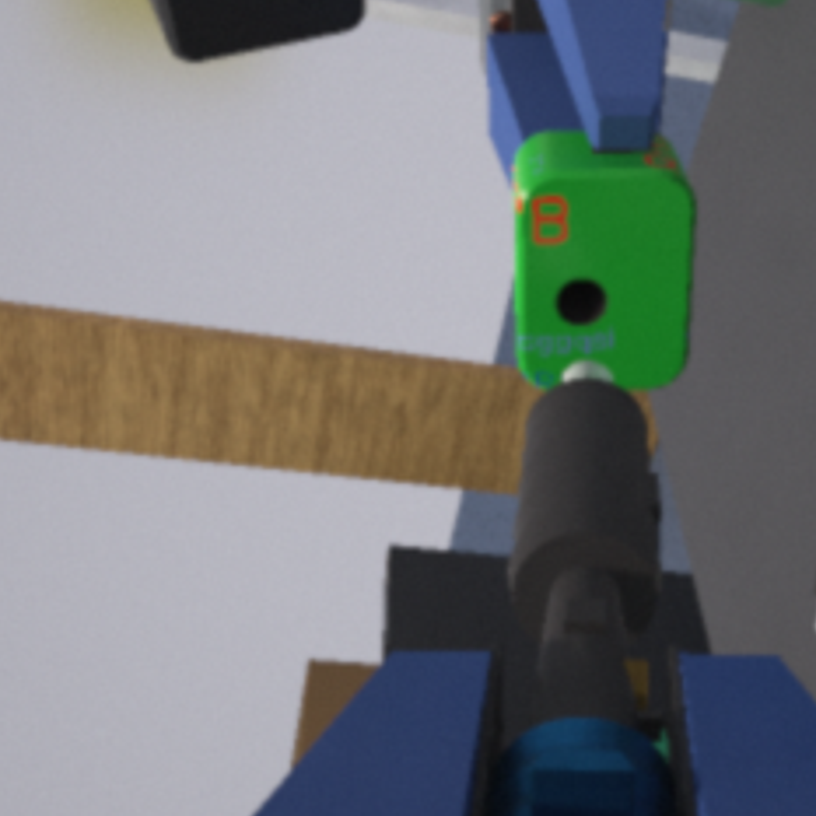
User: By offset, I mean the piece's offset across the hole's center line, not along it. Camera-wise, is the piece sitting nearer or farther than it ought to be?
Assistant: farther
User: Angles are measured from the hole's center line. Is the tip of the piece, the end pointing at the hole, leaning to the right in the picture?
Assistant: Yes
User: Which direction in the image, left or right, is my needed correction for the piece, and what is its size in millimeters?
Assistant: Right, 0.7 mm
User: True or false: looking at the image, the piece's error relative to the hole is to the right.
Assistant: False
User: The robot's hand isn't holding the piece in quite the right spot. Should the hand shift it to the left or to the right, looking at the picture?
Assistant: It should shift it to the right.
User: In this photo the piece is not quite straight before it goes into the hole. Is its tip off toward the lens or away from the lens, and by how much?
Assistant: Away from the lens, 6°
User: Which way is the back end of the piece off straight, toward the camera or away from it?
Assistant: Toward the camera, by 6°.
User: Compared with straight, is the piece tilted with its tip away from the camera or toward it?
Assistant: It's tilted with its tip away from the camera.
